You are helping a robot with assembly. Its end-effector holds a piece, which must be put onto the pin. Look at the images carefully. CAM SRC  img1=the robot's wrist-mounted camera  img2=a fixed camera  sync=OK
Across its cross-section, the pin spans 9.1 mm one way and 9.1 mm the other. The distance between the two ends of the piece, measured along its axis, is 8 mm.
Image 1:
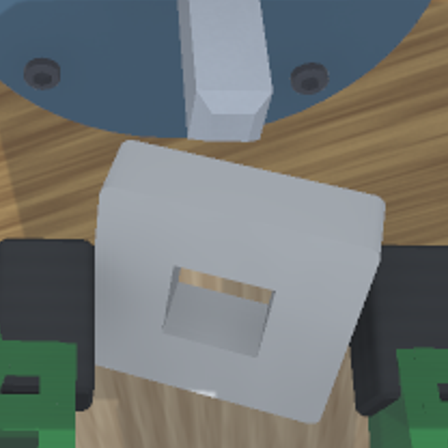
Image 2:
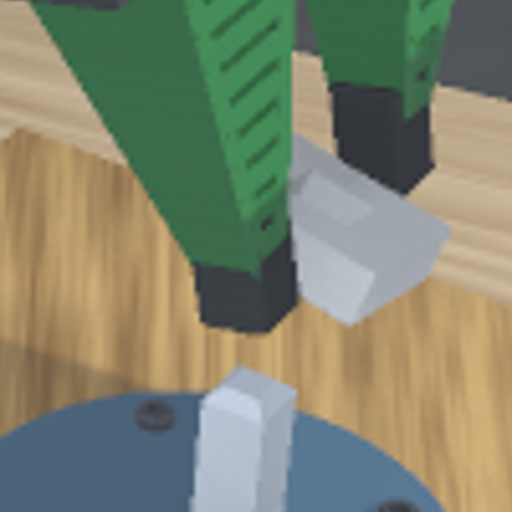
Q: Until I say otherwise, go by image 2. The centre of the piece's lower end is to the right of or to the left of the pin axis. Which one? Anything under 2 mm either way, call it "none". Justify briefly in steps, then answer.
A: Leading end at [302, 249], pin at [250, 383]
Gap along the axis ≈ 21.9 mm
Pushed straight on, it lands at [287, 385]
Its miss has a component of 37.4 px to the right
Scale that way ≈ 7.71 px/mm
Offset = 37.4 / 7.71 = 4.9 mm
Final answer: right
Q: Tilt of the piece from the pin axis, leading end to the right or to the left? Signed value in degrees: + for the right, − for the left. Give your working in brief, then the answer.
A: Leading end at [302, 249]
10 mm back along its center line: [336, 183]
If it were straight, that would be at [309, 184]
The difference has a component of 26.2 px to the right
At about 8.09 px/mm, that's 26.2 / 8.09 = 3.2 mm
Its rear end leans asin(3.2 / 10) = 19° that way, so its leading end points to the left
Final answer: -19
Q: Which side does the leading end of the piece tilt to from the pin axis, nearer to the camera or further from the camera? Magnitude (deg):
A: nearer, 10 deg
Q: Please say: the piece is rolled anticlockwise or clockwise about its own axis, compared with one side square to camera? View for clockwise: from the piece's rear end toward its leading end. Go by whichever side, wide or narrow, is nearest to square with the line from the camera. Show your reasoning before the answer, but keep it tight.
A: Across its leading end, its midline runs from [218, 196] to [389, 303]
Square to the camera, that would run from [210, 203] to [396, 295]
So it's rolled about 15° clockwise
Final answer: clockwise
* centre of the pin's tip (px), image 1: [230, 128]
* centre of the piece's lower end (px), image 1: [230, 260]
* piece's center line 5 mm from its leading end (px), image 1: [221, 293]
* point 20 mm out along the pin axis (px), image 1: [245, 266]
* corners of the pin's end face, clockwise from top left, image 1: [212, 113], [254, 114], [247, 141], [206, 140]
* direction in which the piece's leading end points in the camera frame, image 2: [-0.33, 0.82, 0.46]
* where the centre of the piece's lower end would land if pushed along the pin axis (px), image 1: [215, 104]
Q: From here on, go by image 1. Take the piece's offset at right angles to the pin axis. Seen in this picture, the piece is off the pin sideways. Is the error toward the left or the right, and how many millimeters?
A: Toward the left, 1.5 mm
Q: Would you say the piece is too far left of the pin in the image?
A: Yes
